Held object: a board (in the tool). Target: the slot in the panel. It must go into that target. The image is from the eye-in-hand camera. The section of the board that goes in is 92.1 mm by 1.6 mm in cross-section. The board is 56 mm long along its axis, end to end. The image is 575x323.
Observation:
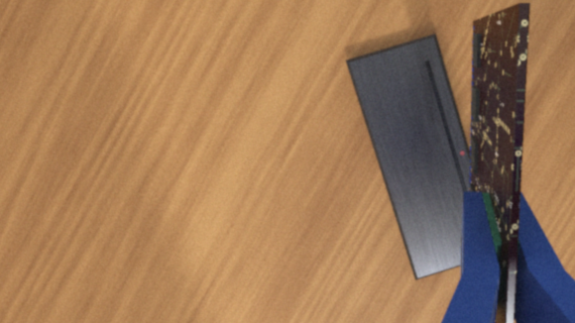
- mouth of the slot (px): (454, 155)
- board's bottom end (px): (472, 171)
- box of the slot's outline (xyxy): [426, 64, 481, 241]
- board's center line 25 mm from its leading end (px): (483, 205)
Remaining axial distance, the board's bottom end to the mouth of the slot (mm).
Unclear when looking along the axis: about 52 to 71 mm. A look from the side would settle it.
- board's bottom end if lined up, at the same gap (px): (480, 194)
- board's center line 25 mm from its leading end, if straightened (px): (489, 196)
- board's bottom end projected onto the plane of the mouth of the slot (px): (449, 139)
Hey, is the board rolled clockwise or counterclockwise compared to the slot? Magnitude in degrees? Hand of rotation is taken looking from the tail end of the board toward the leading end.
16 degrees clockwise
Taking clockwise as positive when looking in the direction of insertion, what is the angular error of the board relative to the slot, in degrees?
16°
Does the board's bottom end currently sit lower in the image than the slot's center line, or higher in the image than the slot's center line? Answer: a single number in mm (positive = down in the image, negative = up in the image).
-7.4
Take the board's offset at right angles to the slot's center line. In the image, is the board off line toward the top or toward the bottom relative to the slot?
Toward the top
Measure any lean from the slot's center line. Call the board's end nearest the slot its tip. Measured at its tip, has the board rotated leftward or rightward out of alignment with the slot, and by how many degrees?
Rightward, 3°
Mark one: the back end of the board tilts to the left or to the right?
left
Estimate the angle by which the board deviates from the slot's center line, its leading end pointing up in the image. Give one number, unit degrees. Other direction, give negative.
5
